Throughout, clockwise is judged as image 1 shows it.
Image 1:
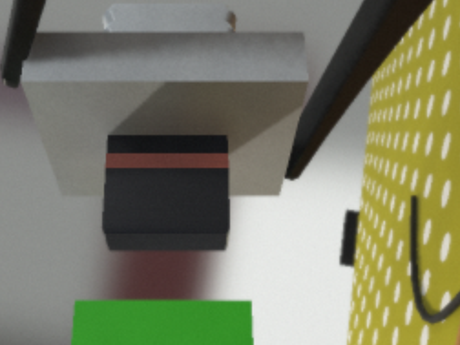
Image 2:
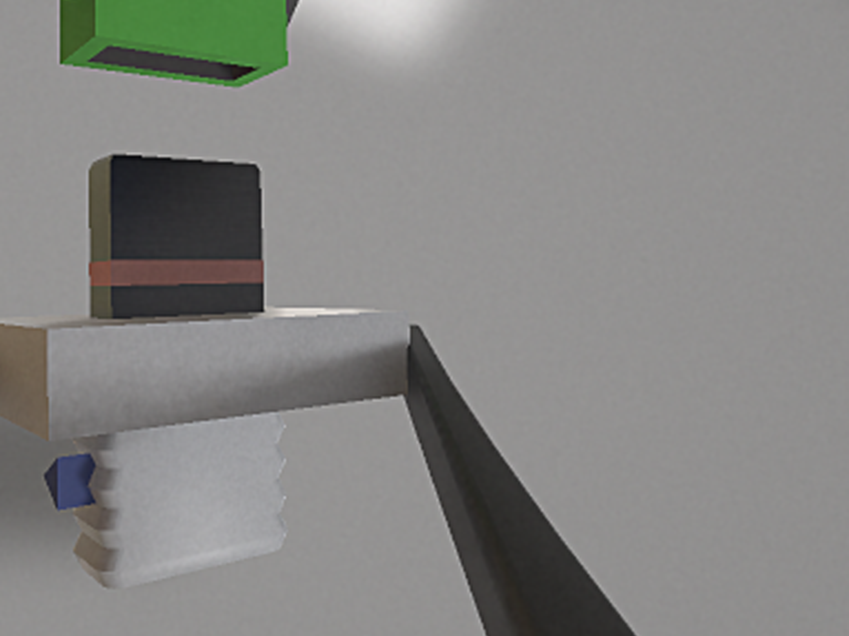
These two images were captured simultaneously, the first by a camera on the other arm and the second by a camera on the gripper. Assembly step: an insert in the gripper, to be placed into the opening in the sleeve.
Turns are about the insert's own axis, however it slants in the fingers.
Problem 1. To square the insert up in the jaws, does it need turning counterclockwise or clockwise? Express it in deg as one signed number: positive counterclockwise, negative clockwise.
-30
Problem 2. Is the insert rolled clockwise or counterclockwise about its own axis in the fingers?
Counterclockwise
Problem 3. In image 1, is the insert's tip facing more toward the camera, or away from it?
Toward
